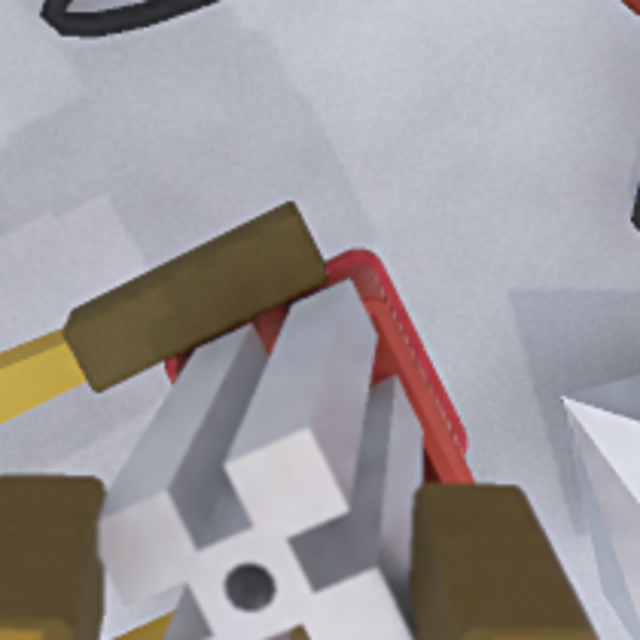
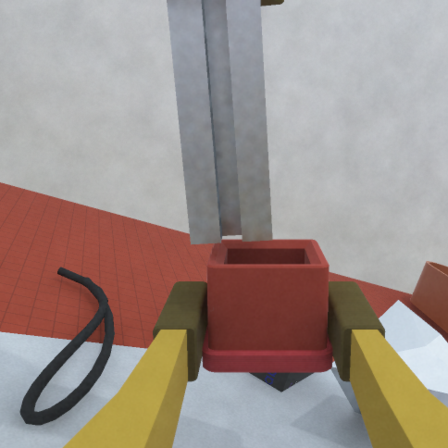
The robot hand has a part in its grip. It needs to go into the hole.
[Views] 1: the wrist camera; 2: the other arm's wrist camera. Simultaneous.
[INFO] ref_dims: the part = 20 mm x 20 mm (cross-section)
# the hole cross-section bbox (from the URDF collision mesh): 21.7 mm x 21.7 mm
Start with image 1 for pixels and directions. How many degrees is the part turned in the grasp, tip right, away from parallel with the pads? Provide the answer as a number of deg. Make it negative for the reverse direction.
6

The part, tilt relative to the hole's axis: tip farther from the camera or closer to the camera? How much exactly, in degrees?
farther, 2 deg

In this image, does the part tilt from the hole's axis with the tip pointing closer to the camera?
no

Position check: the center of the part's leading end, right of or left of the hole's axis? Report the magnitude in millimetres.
left, 0.7 mm

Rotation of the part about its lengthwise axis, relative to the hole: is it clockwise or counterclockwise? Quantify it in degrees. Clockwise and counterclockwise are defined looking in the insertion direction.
clockwise, 1 deg

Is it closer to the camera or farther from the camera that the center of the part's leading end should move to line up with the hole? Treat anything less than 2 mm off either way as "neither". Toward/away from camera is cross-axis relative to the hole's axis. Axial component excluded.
farther

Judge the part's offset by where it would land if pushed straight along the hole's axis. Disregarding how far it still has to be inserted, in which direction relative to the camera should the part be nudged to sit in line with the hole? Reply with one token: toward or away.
away

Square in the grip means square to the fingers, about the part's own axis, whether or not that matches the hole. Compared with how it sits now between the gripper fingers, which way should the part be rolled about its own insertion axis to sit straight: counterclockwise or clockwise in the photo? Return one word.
clockwise
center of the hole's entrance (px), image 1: [324, 448]
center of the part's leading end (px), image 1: [309, 389]
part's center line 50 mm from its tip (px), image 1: [270, 517]
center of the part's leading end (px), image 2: [233, 230]
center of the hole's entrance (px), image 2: [266, 251]
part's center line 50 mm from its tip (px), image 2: [218, 25]
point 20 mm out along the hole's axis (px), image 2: [267, 173]
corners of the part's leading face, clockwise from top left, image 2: [199, 221], [271, 217], [272, 240], [190, 244]
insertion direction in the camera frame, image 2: [0.00, 0.98, 0.21]
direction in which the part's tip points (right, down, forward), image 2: [0.06, 0.95, 0.30]
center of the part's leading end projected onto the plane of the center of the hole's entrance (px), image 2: [233, 249]
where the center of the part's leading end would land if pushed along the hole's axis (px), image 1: [307, 379]
